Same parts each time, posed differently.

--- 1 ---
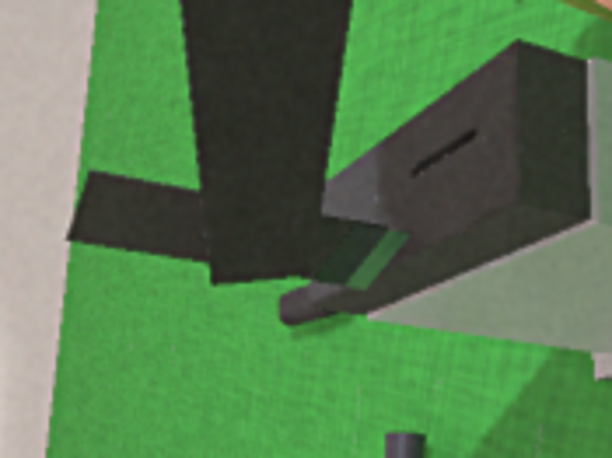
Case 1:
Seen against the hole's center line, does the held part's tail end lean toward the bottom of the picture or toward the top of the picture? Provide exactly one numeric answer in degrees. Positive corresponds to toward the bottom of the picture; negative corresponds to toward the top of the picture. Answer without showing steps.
0
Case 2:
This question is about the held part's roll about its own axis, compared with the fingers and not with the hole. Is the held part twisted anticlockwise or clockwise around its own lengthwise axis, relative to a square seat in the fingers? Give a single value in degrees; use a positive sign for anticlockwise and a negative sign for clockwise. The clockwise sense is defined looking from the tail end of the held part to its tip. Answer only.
0
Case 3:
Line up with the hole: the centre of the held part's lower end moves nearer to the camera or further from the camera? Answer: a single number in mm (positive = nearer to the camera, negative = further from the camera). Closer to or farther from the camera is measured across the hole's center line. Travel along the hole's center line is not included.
8.2
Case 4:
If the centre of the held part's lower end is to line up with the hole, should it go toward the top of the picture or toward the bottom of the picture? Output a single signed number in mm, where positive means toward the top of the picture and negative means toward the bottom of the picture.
17.8
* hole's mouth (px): (442,153)
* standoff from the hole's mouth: 0.1 mm

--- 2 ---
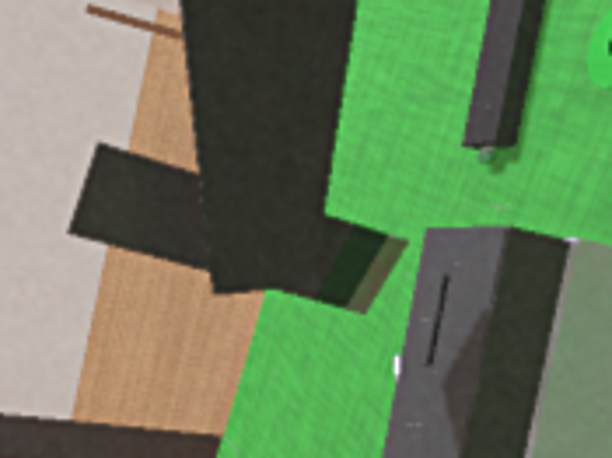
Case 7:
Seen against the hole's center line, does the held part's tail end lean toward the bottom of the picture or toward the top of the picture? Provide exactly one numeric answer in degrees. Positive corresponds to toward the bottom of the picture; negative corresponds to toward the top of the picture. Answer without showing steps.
-5
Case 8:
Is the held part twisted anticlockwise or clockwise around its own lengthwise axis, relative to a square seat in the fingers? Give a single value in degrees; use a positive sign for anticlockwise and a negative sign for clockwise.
18
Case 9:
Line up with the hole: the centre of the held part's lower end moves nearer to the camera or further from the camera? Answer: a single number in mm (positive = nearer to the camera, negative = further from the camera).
-1.3
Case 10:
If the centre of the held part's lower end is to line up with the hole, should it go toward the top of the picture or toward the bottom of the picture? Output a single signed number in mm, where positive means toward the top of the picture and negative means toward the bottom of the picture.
-5.4
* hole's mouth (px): (437,320)
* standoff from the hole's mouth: 12.4 mm

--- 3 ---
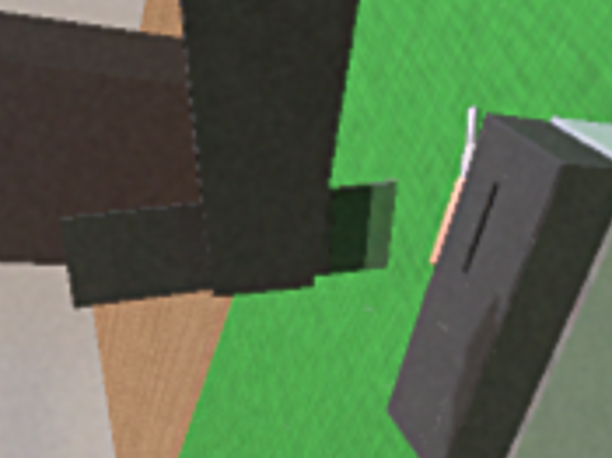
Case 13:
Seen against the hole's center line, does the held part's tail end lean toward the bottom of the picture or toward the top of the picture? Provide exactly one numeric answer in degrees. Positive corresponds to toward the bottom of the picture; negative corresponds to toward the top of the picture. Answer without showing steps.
10
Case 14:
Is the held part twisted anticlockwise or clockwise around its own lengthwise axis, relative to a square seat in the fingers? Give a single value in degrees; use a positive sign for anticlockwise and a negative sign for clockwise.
23
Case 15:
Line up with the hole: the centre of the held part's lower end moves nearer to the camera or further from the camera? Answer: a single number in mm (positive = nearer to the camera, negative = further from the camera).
0.1
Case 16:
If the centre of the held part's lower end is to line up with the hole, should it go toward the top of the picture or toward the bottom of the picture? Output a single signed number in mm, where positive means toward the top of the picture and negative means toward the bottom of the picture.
0.3
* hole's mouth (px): (479,229)
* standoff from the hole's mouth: 16.2 mm

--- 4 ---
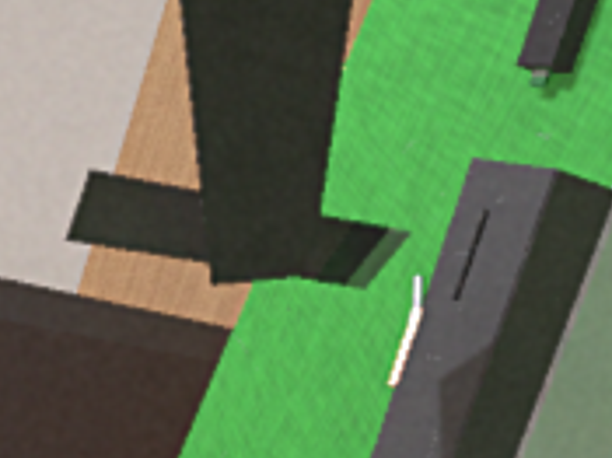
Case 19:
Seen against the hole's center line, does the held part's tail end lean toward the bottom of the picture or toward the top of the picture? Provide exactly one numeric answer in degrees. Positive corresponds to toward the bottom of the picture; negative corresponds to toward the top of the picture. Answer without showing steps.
5
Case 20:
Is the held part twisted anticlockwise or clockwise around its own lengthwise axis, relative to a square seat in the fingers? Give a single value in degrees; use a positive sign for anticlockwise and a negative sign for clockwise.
0
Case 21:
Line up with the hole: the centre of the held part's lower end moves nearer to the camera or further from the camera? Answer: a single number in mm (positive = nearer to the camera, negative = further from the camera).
0.0
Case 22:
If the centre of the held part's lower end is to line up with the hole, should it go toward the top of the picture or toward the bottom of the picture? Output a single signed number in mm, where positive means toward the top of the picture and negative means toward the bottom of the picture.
4.6
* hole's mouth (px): (470,256)
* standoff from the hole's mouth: 15.5 mm

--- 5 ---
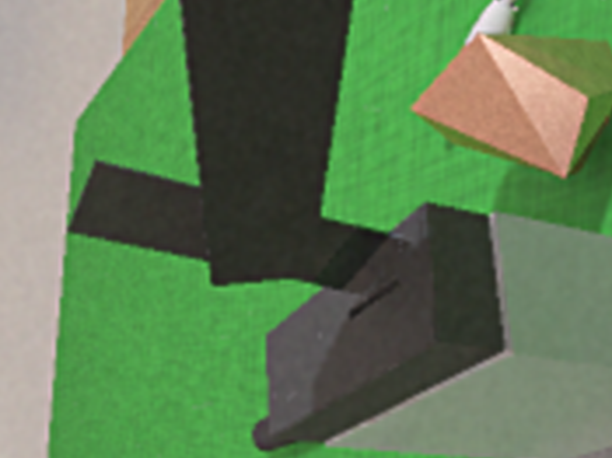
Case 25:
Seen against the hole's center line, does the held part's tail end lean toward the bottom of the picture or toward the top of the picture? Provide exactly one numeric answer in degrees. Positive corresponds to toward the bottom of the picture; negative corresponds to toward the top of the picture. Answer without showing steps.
-3
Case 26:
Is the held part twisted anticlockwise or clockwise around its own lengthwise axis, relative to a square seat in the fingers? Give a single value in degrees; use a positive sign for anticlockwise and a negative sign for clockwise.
0
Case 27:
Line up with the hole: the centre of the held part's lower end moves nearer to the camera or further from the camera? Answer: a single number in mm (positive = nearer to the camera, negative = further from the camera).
-3.0
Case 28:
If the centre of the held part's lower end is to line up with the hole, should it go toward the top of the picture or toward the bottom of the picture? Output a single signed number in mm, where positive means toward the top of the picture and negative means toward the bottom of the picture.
-5.4
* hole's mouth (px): (372,298)
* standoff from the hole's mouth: 0.5 mm

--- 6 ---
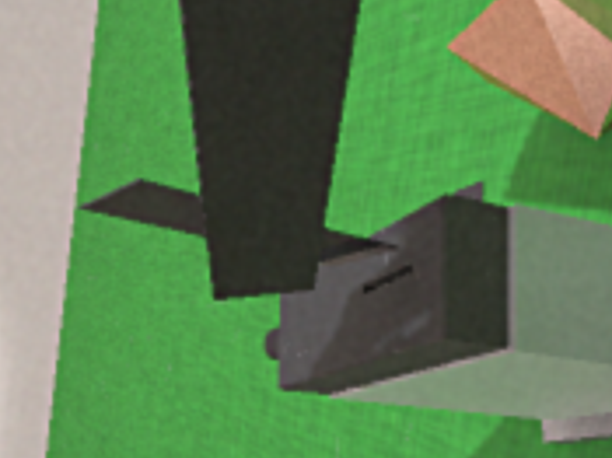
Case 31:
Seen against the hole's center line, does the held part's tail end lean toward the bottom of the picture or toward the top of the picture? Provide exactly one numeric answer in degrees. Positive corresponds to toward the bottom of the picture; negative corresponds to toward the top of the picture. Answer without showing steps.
-2
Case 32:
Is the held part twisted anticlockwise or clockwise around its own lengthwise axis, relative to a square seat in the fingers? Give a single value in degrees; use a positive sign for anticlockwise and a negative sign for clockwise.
-22
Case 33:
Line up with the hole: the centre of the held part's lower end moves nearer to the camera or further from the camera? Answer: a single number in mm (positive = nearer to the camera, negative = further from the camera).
2.0
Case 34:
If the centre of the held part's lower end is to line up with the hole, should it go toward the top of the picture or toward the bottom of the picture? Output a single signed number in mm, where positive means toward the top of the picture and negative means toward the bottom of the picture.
-3.0
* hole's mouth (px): (386,278)
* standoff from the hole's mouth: 4.0 mm

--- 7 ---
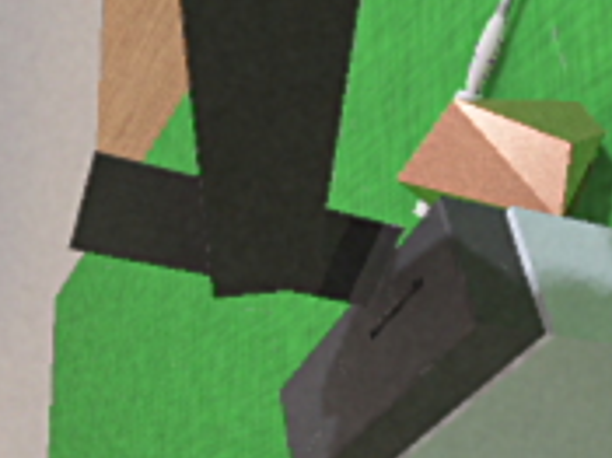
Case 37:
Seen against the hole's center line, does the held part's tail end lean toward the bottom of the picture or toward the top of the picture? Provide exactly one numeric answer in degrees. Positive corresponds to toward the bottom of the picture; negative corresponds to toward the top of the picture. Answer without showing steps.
-2
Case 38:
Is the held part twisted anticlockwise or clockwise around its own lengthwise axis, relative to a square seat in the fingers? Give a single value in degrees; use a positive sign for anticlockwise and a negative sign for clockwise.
25
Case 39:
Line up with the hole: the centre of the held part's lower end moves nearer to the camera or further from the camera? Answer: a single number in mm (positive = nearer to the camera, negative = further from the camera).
4.8
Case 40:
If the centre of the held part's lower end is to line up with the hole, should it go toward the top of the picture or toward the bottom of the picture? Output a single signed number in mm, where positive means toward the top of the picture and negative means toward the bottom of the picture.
-6.2
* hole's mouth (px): (395,308)
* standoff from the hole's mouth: 0.5 mm

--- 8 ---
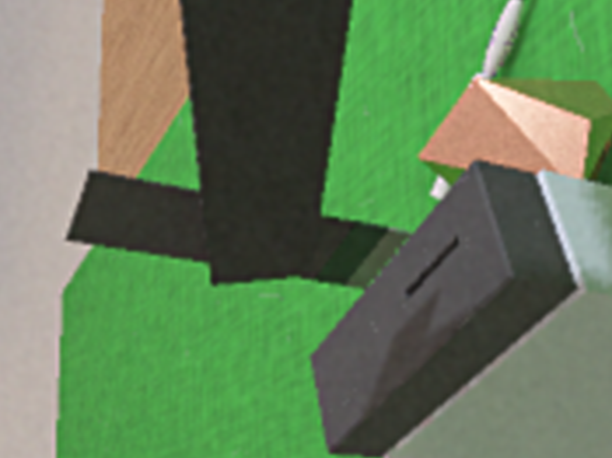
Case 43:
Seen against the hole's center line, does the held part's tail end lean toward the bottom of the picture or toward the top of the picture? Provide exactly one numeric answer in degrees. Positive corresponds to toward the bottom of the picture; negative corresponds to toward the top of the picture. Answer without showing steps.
0
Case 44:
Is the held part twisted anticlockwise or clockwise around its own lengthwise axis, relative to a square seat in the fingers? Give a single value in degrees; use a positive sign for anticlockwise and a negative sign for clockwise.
0
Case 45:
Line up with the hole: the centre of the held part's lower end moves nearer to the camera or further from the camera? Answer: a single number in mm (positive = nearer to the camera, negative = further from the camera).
0.0
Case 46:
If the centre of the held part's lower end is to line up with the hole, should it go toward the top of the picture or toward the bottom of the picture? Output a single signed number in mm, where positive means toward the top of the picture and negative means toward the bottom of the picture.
0.0
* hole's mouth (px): (430,269)
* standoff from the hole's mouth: 8.6 mm
